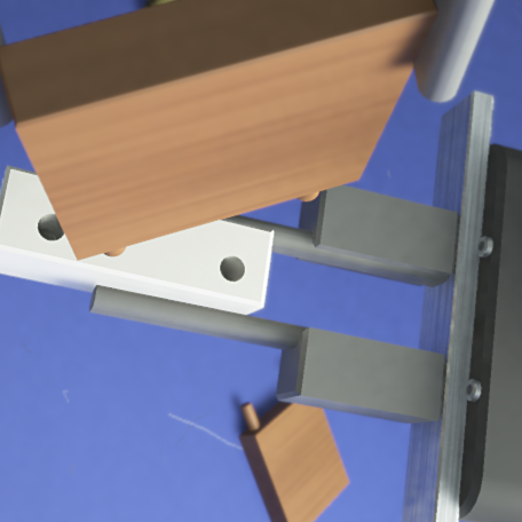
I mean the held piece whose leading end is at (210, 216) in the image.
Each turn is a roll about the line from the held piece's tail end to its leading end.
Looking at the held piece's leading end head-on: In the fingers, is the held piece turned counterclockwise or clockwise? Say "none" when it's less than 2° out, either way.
Clockwise

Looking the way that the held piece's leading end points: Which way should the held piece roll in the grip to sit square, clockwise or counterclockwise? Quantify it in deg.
Clockwise, 13°

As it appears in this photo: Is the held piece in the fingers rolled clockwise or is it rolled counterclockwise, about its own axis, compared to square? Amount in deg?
Counterclockwise, 13°

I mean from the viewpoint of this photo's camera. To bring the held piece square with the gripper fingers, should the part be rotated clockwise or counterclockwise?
Clockwise
